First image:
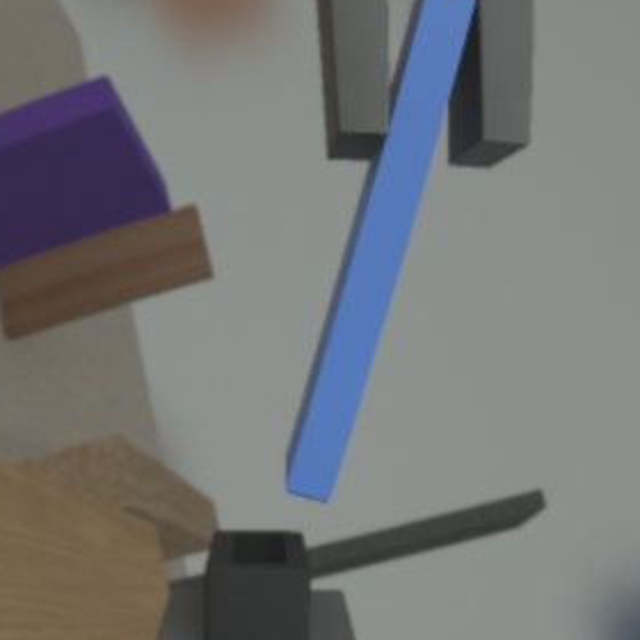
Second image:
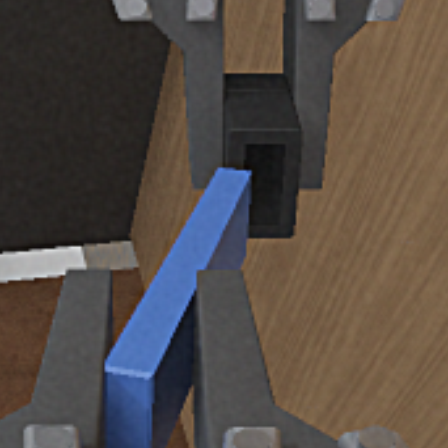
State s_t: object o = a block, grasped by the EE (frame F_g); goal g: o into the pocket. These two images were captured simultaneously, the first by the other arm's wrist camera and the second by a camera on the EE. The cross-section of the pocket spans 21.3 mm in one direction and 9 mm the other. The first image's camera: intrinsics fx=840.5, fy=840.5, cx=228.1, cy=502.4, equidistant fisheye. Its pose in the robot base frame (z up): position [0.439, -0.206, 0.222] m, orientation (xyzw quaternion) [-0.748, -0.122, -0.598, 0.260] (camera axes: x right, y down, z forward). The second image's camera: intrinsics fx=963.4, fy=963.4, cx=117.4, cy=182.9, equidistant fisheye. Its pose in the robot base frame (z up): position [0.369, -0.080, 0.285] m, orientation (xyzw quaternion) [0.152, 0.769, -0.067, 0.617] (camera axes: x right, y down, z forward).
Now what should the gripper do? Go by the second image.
Swing the block's tail end 12 degrees right and 12 degrees away from the camera, pivoting on its leading end. Move the block 7.3 mm right and 2.1 mm away from the camera. Then slide it straight in.
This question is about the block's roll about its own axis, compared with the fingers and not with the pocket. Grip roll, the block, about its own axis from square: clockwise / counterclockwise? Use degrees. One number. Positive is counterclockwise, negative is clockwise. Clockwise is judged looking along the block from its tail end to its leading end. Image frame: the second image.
-1
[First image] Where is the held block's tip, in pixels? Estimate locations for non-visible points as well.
(305, 479)
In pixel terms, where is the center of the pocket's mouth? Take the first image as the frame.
(258, 547)
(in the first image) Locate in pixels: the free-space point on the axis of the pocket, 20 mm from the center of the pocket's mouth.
(260, 429)
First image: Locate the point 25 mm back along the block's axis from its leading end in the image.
(348, 334)
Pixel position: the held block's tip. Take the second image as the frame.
(233, 211)
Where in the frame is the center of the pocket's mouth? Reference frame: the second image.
(262, 186)
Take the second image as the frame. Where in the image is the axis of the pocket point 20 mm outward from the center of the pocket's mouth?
(271, 235)
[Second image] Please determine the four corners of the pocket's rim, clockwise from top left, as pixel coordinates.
(244, 144), (285, 144), (279, 225), (241, 225)
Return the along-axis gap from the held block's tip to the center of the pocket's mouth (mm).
11.8
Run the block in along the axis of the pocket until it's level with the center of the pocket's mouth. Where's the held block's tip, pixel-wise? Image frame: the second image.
(229, 183)
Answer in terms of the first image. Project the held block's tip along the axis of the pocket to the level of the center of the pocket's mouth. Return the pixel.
(303, 549)
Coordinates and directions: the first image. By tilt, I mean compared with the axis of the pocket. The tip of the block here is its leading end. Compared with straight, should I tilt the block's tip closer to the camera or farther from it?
Closer to the camera.
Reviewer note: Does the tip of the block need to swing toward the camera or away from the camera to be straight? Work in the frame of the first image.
The tip needs to swing 9° toward the camera.
